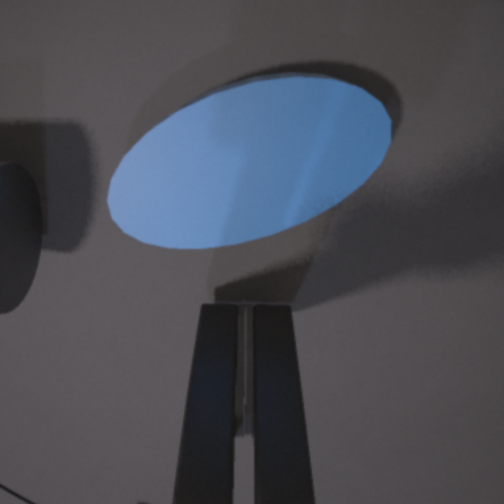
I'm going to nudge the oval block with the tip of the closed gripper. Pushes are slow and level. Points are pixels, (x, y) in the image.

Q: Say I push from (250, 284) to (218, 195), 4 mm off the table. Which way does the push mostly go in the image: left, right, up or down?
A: up

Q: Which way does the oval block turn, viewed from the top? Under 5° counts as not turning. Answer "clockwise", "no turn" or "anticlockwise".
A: clockwise
